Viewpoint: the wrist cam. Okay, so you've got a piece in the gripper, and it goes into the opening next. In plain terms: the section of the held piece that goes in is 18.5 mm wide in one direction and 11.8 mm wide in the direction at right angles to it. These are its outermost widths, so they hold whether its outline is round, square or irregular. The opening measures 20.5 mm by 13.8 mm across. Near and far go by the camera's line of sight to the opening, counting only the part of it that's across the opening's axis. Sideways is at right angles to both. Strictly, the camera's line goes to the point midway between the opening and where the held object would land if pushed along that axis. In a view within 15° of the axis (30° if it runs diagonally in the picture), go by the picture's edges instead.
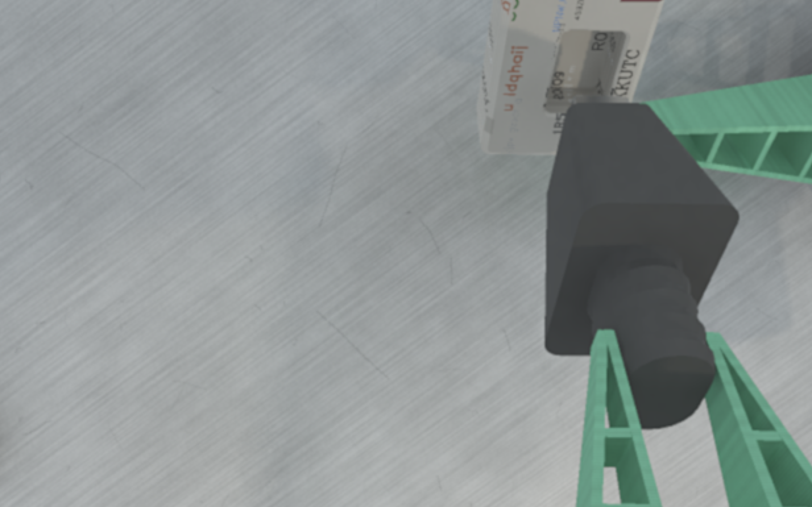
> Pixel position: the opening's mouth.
(584, 75)
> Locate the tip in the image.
(588, 126)
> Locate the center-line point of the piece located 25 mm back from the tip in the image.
(608, 198)
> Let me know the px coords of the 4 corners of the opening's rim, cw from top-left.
(562, 32), (628, 32), (603, 115), (543, 114)
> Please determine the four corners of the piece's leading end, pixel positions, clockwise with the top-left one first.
(573, 95), (619, 95), (601, 155), (559, 154)
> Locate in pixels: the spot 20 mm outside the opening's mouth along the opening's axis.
(598, 132)
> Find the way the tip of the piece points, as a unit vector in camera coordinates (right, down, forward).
[0.03, -0.78, 0.62]
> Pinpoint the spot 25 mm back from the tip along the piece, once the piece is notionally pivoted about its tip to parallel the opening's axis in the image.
(606, 202)
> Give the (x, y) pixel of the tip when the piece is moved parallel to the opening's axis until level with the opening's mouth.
(582, 100)
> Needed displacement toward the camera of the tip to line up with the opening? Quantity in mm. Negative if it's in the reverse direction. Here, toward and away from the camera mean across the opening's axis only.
6
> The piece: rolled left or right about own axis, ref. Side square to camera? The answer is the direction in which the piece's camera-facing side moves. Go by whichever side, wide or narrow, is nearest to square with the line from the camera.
Right
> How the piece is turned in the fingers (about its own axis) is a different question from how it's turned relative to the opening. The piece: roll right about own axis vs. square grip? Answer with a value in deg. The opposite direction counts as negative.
0.0
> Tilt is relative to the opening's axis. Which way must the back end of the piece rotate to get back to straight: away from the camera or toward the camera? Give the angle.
Away from the camera, 2.6°
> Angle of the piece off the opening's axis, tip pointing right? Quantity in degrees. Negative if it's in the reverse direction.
-1.3
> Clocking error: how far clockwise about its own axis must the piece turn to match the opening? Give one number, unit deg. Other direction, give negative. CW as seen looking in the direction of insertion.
0.0
